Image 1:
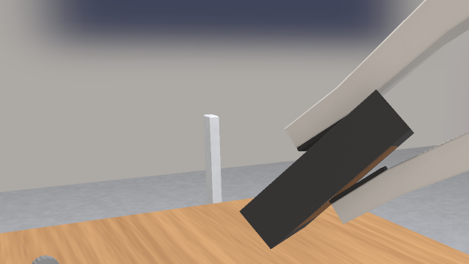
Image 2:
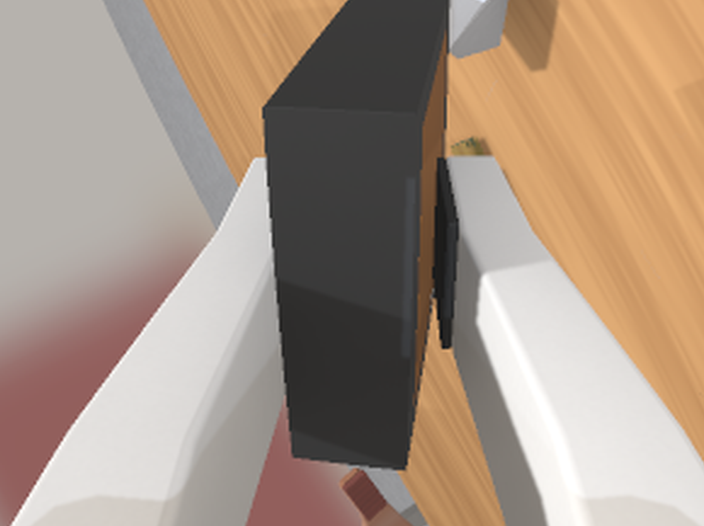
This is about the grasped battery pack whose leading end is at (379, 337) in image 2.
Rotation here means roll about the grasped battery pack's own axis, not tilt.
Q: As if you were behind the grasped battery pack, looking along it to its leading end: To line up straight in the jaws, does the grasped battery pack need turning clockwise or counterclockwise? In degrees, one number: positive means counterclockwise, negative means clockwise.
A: 9

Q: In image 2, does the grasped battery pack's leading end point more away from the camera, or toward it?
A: Away
